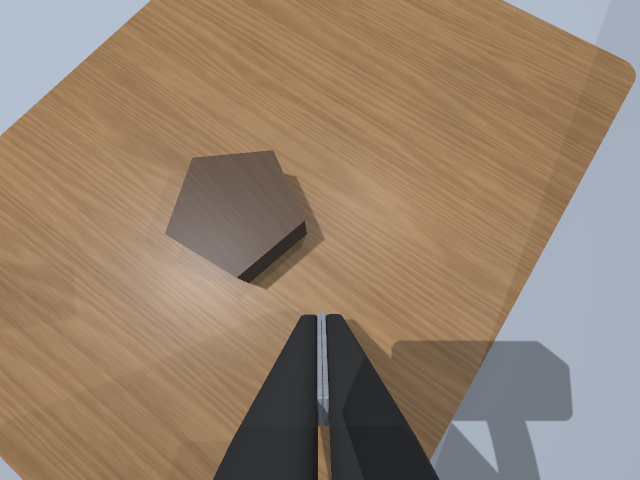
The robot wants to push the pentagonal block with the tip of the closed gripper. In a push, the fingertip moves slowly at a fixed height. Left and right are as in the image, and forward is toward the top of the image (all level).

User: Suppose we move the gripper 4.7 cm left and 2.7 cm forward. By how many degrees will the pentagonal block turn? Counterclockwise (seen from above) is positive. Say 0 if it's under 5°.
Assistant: -31

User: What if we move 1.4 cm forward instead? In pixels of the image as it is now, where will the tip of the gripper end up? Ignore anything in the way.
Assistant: [321, 289]

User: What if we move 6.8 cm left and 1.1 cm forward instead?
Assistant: [160, 297]

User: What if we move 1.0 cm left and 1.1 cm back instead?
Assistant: [296, 351]

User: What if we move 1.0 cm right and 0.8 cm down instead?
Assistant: [344, 323]

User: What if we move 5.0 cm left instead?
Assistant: [201, 323]
